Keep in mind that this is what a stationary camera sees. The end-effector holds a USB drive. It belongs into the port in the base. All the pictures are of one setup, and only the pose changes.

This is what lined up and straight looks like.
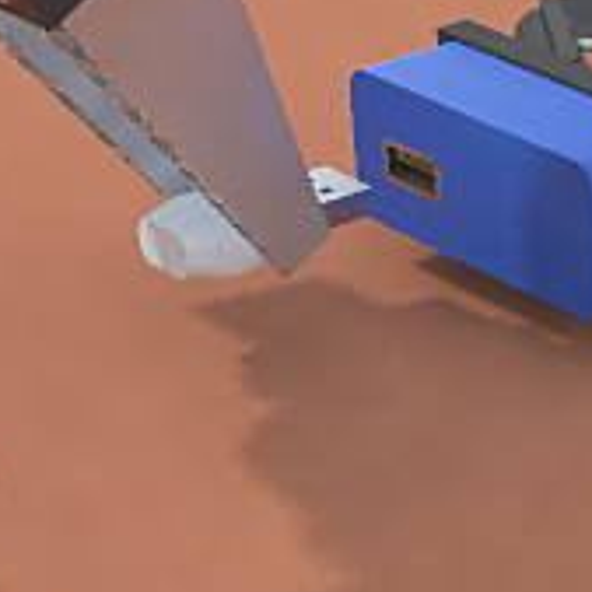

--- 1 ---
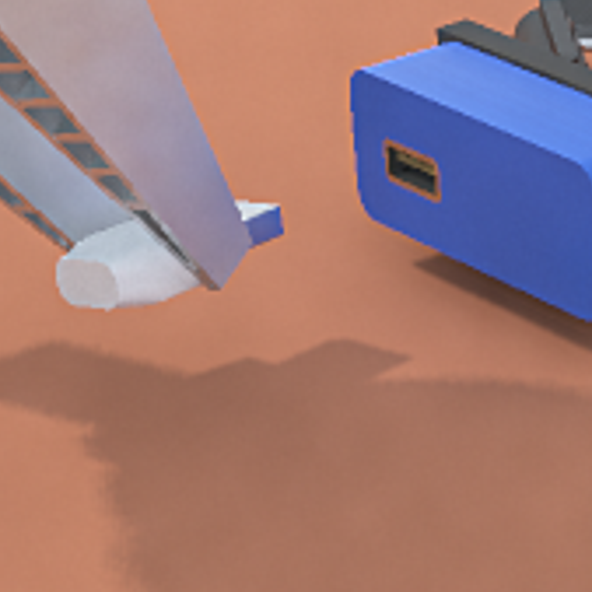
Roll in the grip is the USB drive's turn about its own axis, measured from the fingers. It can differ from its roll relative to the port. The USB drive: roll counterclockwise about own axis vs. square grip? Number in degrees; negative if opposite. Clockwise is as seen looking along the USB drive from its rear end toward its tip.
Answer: -4

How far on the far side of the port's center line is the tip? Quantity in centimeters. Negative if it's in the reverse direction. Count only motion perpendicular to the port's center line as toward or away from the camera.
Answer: -0.29

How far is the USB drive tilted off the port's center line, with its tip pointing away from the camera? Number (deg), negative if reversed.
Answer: 10

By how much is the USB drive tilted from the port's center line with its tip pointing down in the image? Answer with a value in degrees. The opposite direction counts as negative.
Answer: -3

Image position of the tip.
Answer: (255, 217)

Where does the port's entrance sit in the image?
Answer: (412, 170)

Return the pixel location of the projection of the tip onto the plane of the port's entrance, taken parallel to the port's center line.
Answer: (421, 164)

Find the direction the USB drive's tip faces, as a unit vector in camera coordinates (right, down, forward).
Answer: [0.70, -0.32, 0.64]

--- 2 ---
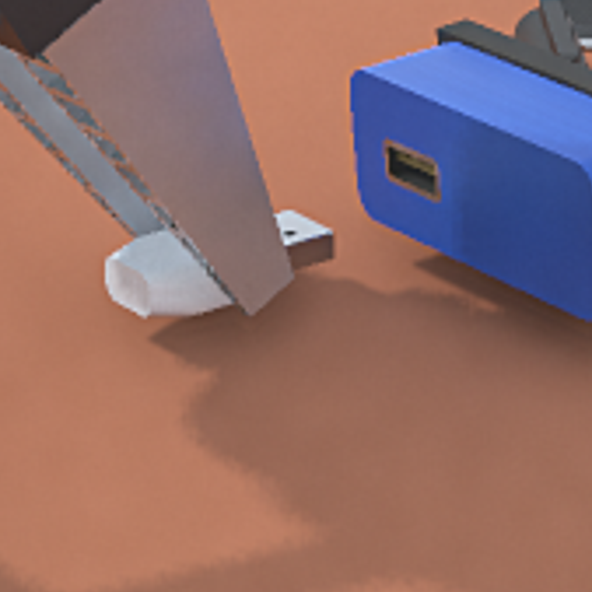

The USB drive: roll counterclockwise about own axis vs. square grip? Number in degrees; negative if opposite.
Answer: 0

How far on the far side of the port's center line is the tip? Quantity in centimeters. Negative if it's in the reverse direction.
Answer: 1.43

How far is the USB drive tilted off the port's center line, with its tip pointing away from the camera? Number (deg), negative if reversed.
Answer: 0

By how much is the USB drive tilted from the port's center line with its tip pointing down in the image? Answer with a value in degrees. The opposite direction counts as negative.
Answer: 2

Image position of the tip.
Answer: (313, 234)

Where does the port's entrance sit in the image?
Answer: (412, 170)

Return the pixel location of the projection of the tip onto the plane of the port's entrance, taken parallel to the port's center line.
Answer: (374, 214)

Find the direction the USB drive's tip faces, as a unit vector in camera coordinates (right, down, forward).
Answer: [0.82, -0.26, 0.50]

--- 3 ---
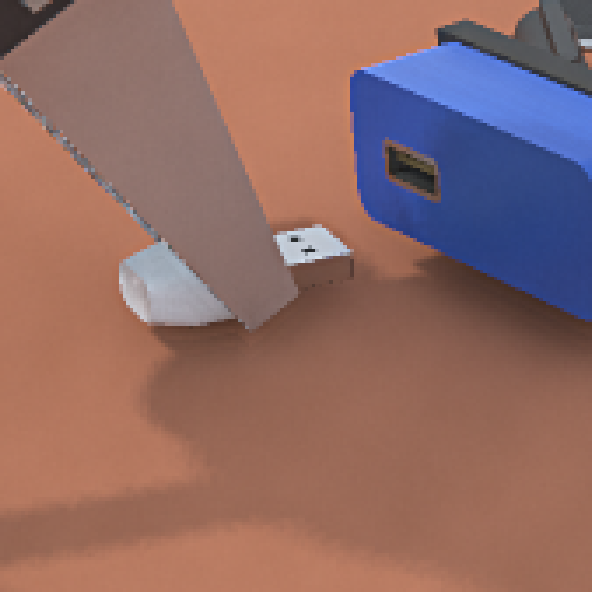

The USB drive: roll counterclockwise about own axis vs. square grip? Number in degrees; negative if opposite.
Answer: -1

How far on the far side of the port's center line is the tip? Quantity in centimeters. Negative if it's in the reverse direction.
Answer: 1.16

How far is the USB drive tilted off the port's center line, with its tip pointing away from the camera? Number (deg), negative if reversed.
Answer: -10

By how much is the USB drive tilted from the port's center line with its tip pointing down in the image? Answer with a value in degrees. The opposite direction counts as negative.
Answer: 6

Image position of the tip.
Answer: (338, 251)

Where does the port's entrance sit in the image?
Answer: (412, 170)

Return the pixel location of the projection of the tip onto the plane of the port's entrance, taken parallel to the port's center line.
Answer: (390, 234)

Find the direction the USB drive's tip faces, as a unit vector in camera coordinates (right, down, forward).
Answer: [0.92, -0.20, 0.35]

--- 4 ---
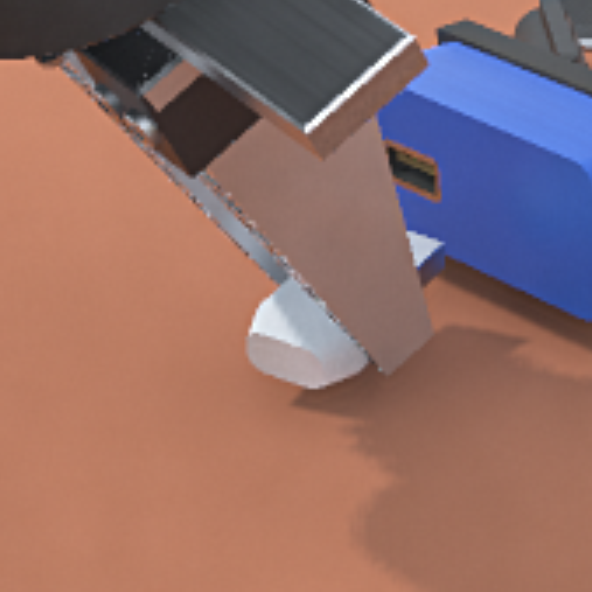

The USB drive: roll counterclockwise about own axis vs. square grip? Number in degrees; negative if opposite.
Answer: -2

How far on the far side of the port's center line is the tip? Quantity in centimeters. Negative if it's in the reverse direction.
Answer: -0.96

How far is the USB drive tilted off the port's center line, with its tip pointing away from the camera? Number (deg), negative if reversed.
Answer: 14

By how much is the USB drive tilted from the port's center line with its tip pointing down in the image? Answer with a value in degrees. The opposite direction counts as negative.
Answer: -18

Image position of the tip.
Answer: (410, 243)

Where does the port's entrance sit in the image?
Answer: (412, 170)

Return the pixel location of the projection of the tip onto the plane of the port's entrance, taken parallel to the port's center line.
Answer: (465, 225)

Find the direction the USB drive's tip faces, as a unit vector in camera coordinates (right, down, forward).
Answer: [0.54, -0.54, 0.65]

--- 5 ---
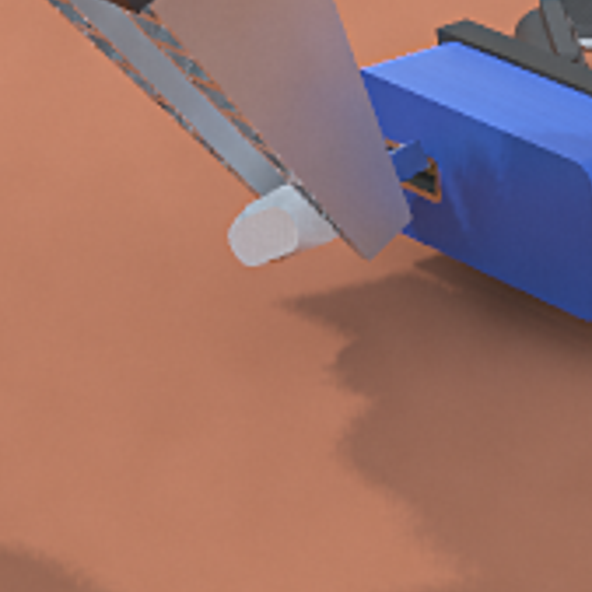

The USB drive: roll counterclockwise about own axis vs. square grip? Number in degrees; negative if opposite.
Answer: 27

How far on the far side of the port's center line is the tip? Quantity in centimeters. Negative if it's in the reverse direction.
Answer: -0.07

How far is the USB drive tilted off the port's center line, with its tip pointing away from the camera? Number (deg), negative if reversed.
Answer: 18

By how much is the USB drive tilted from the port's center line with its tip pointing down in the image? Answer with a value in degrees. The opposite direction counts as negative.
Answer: -7

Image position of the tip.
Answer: (397, 163)

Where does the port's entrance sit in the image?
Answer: (412, 170)

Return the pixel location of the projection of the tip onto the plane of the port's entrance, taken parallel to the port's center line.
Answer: (411, 159)

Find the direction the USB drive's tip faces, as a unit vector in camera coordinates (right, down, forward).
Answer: [0.58, -0.36, 0.73]

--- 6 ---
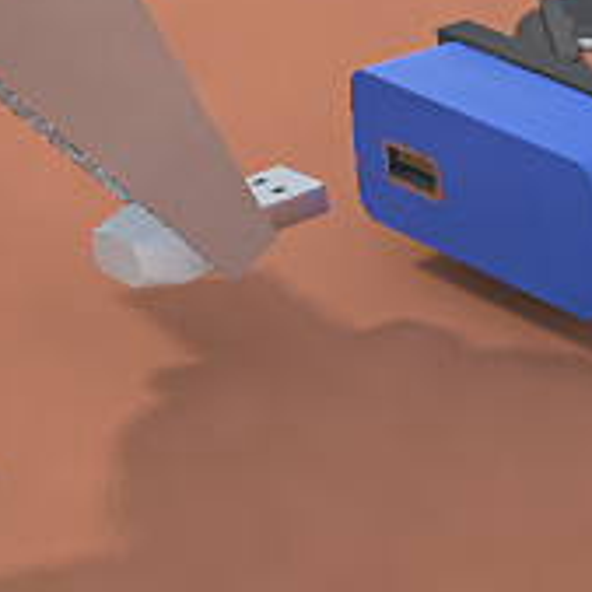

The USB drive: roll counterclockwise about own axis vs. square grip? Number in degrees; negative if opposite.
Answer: -2

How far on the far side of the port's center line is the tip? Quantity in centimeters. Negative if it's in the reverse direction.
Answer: -0.35

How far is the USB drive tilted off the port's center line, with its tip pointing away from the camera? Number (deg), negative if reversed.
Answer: -1

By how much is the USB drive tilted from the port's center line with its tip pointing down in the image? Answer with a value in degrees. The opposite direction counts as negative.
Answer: -3

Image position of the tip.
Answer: (305, 188)

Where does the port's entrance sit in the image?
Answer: (412, 170)

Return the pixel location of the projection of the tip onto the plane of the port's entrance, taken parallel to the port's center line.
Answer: (419, 152)

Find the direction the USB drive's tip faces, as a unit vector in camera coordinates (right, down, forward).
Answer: [0.81, -0.33, 0.48]

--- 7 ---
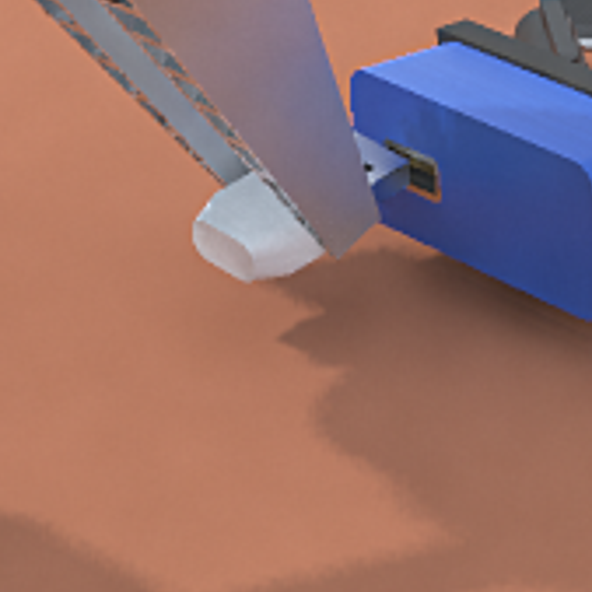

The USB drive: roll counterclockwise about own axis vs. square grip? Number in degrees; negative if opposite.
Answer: -13

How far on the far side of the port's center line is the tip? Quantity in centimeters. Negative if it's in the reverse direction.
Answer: 0.48

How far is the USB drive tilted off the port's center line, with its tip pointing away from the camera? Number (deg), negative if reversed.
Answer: 5

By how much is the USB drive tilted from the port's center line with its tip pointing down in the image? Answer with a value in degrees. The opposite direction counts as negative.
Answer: -11

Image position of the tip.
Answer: (382, 157)

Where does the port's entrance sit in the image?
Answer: (412, 170)

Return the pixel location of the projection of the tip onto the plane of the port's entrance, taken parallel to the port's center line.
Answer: (390, 154)

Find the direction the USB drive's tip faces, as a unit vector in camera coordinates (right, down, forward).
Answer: [0.71, -0.45, 0.54]
